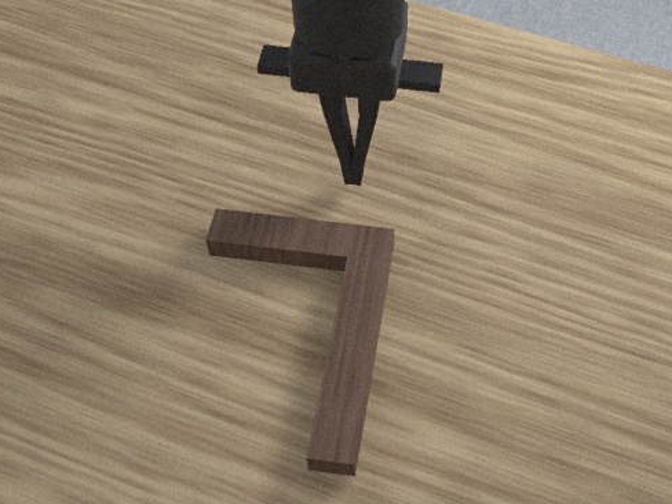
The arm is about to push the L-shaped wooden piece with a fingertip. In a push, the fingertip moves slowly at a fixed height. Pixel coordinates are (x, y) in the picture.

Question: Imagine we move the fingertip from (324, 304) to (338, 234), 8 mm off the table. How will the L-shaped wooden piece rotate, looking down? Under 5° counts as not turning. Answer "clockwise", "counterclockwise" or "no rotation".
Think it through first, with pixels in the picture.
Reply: In the picture, it goes mostly up.
The center of mass is at (327, 303).
The push's line passes through the center of mass.
Pushing up, through the center of mass, slides it with almost no turn.
Answer: no rotation
